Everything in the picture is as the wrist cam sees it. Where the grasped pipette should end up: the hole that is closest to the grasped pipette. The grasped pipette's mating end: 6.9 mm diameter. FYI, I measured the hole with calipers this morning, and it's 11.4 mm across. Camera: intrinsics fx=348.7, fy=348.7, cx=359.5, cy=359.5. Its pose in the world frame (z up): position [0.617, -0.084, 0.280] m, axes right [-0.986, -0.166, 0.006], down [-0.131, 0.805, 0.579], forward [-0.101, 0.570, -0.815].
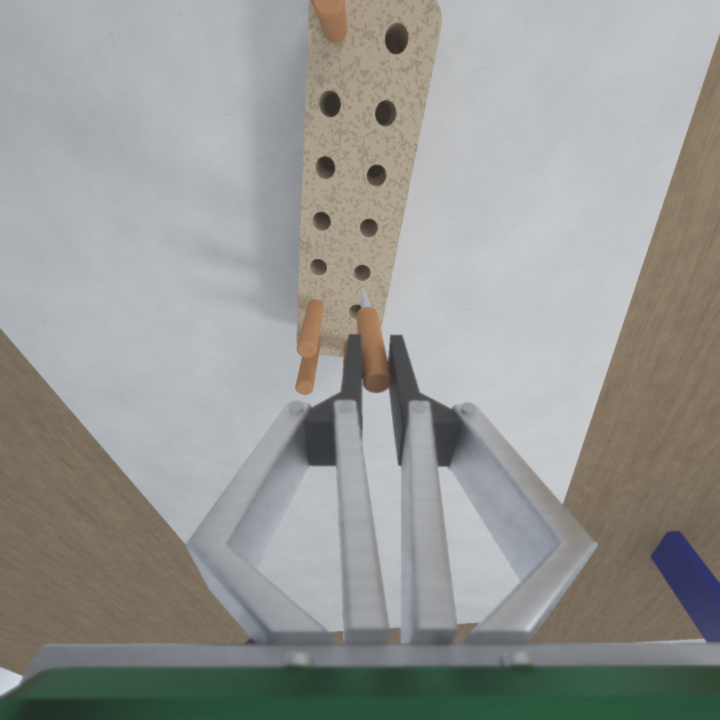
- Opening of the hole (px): [362, 272]
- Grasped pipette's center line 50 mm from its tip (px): [369, 331]
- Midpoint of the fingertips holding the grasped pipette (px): [374, 355]
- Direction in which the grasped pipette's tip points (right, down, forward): [-0.06, -0.58, 0.81]
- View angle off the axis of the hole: 21.4 deg
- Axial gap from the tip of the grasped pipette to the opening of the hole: 28.6 mm
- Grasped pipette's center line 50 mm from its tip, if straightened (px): [364, 331]
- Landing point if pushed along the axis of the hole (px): [362, 271]
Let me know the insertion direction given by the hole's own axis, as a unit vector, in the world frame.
[0.00, 0.00, -1.00]
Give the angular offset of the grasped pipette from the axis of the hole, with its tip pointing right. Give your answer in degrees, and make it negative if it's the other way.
-2.9
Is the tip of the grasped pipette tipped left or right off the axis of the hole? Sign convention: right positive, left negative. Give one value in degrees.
-2.9
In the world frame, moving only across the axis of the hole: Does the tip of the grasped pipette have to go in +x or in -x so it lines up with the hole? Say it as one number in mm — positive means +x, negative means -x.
-0.2
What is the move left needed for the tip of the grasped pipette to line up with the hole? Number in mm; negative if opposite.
0.0
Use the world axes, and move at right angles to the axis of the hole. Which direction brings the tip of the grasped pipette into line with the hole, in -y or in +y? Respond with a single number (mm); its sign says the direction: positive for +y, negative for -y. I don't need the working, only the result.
1.0
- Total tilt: 2.9 deg
